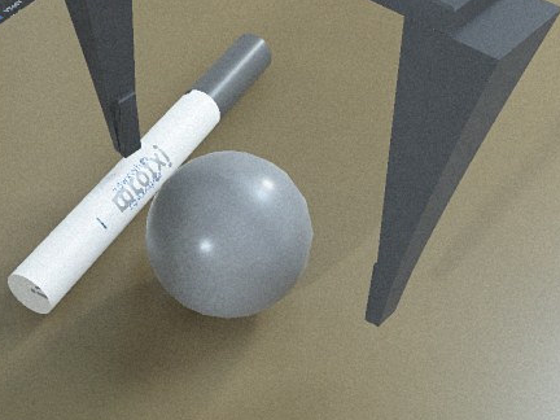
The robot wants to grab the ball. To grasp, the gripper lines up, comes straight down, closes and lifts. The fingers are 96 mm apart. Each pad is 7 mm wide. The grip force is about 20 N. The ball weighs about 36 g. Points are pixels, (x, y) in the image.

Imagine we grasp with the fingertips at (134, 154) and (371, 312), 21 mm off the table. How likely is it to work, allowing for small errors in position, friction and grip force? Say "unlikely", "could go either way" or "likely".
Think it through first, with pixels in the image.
Way in: clear.
The fingers overlap it by 27 mm from their tips.
Width at the pads: 47 mm
Once gripped, the pads press on it about 10° from head-on.
Weight: about 36 g
Center of mass: (229, 234), 7 mm horizontally from the middle of where it's gripped
The pads can hold that.
Answer: likely
